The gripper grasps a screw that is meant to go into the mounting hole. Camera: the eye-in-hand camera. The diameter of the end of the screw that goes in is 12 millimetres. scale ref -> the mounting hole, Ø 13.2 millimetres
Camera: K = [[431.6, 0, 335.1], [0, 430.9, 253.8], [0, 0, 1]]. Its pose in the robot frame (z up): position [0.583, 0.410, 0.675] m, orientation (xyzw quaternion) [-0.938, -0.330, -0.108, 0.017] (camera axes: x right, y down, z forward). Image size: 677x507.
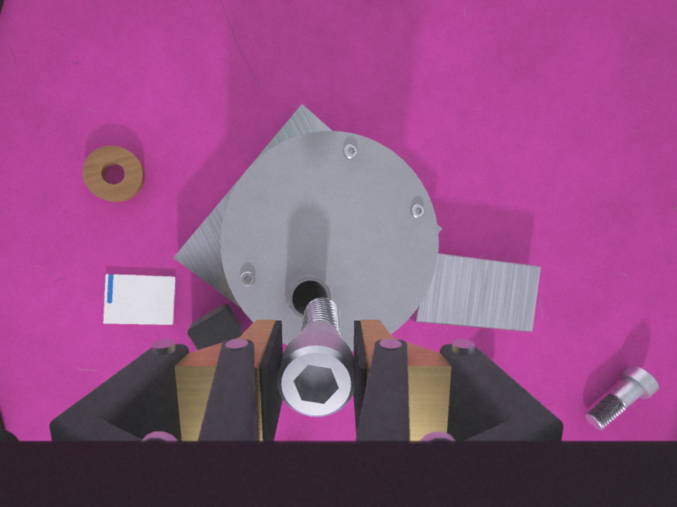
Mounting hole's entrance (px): [310, 298]
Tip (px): [322, 313]
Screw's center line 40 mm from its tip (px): [317, 373]
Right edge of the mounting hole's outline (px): [327, 297]
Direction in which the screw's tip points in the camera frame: [0.00, -0.23, 0.97]
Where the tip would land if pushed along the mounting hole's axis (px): [314, 306]
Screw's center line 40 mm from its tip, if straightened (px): [352, 341]
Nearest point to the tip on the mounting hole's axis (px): [317, 304]

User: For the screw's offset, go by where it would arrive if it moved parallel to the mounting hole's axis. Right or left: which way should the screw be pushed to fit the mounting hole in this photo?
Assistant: It should be pushed to the left.

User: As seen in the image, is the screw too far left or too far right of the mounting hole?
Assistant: Too far right

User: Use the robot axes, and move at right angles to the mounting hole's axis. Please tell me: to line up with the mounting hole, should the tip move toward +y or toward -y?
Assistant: +y

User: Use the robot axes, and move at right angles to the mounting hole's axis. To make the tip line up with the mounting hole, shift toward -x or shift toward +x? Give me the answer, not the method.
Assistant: -x

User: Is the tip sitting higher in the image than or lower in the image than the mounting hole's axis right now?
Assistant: Lower

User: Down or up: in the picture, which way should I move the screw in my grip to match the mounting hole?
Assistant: up

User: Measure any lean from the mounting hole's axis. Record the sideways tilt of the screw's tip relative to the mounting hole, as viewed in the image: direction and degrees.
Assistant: Right, 12°

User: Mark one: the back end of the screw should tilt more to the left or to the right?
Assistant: right

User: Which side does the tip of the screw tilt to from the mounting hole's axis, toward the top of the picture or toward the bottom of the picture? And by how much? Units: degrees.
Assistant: Up, 11 degrees

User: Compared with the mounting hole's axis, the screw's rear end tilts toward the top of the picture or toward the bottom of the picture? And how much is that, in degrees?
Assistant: Down, 11 degrees

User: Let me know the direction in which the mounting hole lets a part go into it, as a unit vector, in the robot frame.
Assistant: [0.00, 0.00, -1.00]

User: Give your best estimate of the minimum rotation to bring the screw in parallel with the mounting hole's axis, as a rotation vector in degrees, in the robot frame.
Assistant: [-16, 2, 0]
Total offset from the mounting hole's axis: 3.4 mm
